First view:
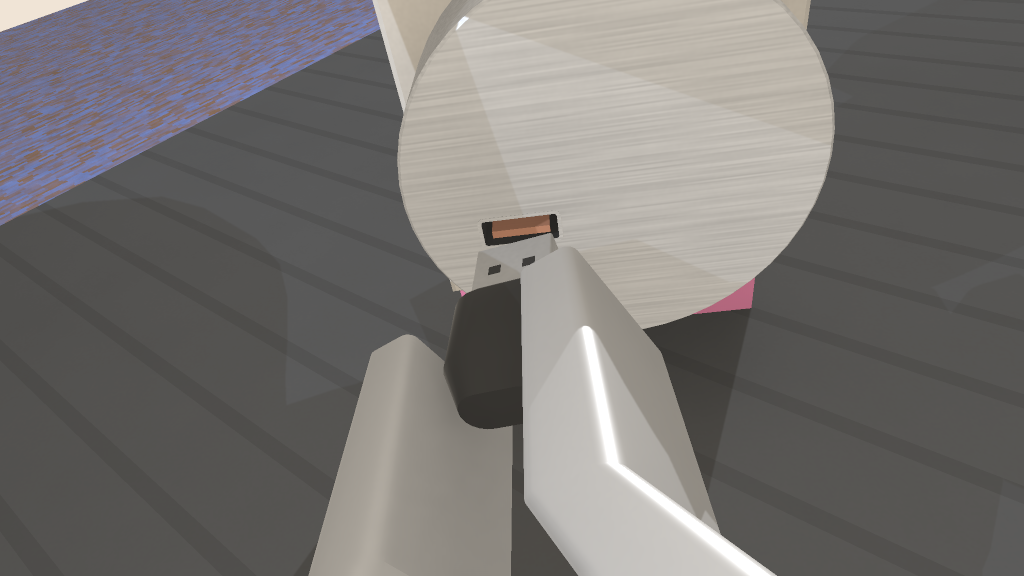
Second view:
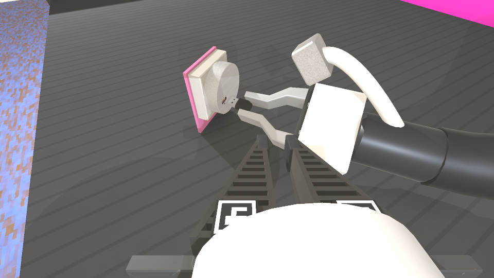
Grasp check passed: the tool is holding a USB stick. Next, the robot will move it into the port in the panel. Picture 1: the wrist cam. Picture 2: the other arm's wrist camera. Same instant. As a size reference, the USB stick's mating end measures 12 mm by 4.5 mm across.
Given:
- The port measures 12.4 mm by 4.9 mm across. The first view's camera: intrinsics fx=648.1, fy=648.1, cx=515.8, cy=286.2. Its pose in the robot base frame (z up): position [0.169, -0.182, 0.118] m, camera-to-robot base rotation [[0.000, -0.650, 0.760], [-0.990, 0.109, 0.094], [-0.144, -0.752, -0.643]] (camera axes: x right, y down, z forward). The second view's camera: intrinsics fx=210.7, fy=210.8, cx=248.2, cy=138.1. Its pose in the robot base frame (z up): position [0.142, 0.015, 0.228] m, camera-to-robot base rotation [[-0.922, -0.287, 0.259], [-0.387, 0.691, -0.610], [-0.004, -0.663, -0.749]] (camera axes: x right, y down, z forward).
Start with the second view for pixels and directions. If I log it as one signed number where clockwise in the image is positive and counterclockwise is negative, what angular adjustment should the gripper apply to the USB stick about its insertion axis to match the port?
12°

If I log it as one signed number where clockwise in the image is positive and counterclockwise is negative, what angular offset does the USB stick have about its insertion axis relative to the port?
-12°

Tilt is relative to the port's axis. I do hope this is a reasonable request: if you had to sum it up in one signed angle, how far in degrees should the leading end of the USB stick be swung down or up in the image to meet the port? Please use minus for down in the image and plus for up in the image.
-3°

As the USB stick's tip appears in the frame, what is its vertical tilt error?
Tip tilted up

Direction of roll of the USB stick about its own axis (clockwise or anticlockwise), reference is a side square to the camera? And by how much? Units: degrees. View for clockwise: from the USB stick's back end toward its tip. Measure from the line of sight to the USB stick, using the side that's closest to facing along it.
Hard to tell from this view: somewhere between 78° clockwise and 29° clockwise. A closer look or another angle would help.

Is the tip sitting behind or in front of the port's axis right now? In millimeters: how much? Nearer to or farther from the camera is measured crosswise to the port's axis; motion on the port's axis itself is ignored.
In front, 1 mm

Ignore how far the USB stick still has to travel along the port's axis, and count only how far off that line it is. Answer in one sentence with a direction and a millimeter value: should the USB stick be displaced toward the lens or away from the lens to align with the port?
It should be displaced 1 mm away from the lens.

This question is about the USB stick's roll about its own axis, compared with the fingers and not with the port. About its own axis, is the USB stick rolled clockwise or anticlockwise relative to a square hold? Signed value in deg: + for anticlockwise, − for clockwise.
-15

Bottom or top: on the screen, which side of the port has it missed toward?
top

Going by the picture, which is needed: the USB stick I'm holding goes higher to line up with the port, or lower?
lower

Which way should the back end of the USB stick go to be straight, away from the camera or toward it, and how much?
Away from the camera, 2 degrees.
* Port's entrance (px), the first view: [520, 230]
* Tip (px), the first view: [519, 252]
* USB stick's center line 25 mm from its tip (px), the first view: [507, 377]
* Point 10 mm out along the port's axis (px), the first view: [520, 268]
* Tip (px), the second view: [229, 100]
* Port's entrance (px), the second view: [224, 100]
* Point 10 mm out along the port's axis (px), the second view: [231, 102]
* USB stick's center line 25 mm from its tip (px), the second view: [247, 106]
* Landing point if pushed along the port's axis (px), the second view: [224, 99]
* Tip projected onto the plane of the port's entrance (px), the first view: [519, 222]

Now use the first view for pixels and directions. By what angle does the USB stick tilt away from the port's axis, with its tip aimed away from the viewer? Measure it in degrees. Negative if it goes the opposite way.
-1

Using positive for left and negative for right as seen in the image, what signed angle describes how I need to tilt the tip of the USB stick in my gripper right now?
4°

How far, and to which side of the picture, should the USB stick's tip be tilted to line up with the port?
4° to the left
